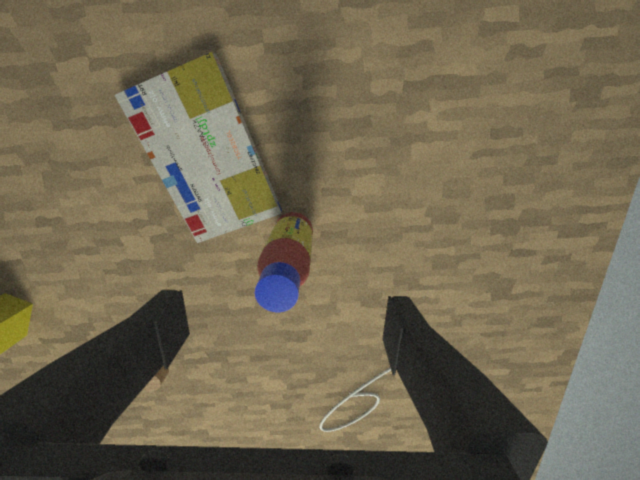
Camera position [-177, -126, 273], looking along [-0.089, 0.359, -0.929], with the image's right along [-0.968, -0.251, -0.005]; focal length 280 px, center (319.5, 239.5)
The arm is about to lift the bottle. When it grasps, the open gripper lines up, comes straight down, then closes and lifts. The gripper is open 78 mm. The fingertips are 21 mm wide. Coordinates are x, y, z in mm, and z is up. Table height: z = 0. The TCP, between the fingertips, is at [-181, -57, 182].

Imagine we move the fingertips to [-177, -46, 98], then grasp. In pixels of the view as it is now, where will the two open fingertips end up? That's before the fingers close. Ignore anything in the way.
[233, 248] and [347, 251]

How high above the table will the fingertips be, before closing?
98 mm

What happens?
A finger catches its edge, and pushes it aside.

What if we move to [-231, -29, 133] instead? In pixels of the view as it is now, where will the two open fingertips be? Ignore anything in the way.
[301, 317] and [428, 320]

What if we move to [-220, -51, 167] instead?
[285, 319] and [453, 324]
